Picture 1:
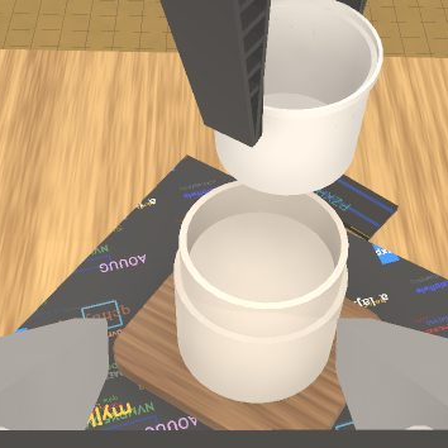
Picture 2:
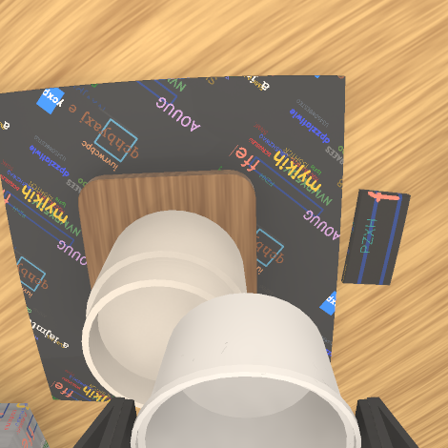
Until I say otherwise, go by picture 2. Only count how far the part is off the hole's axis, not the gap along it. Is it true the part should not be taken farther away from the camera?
No
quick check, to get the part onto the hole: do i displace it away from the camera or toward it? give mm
away from the camera, 9.6 mm
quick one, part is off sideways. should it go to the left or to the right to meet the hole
to the left
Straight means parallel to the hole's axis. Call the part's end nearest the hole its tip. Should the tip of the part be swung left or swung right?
It should be swung left.
